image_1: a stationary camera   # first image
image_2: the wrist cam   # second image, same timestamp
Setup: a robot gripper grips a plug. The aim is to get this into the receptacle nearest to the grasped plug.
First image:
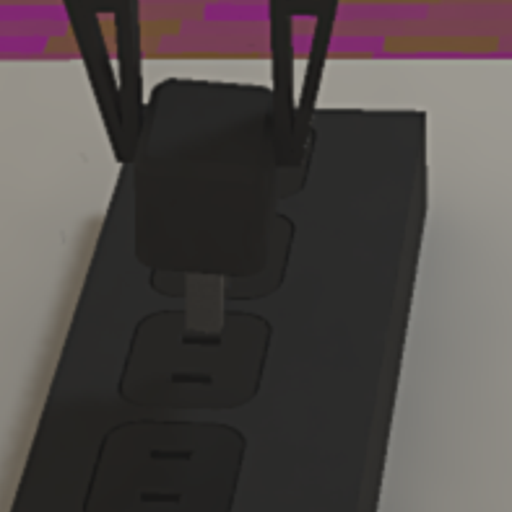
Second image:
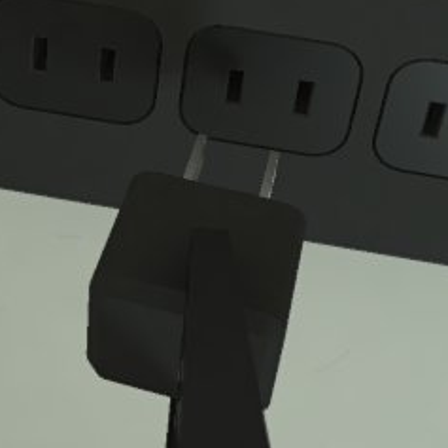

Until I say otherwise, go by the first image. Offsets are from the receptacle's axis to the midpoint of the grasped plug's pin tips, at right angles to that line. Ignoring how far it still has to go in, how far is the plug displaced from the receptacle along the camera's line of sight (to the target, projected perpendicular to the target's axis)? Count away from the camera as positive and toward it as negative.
-4.8 mm

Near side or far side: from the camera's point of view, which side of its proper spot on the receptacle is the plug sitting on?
Near side

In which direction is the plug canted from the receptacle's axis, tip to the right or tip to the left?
Left

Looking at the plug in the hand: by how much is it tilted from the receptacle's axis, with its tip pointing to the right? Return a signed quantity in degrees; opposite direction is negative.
-3

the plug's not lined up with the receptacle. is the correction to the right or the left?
to the left

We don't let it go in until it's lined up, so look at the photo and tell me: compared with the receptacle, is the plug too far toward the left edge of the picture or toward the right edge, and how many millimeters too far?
Toward the right edge, 3.0 mm

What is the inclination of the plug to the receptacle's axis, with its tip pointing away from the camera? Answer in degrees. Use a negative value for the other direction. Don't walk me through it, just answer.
+7

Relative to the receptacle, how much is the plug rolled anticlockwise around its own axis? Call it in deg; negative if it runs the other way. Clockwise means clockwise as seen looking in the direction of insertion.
+1

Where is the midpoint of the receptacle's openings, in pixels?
(195, 358)

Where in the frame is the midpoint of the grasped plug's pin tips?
(208, 307)

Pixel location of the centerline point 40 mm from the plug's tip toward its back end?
(208, 128)

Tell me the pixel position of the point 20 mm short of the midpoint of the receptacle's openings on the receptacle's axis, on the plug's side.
(188, 267)

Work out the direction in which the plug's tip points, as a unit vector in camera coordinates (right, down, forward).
[-0.03, 0.70, 0.71]

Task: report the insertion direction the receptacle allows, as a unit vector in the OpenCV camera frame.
[0.04, 0.78, 0.63]

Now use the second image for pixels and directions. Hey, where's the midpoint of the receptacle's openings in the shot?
(268, 93)

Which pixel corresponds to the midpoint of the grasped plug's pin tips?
(236, 154)

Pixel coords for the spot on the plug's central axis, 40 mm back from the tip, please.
(180, 348)

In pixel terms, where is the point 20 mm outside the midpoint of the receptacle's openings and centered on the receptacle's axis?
(261, 163)

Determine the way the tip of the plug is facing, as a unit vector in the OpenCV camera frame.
[0.23, -0.54, 0.81]

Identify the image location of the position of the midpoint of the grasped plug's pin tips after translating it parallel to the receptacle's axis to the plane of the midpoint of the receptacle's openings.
(243, 105)

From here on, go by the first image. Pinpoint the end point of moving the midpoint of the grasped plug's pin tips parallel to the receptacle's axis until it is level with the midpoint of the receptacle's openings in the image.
(212, 371)

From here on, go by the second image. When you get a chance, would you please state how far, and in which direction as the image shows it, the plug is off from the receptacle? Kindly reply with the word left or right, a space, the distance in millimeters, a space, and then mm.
left 4.3 mm
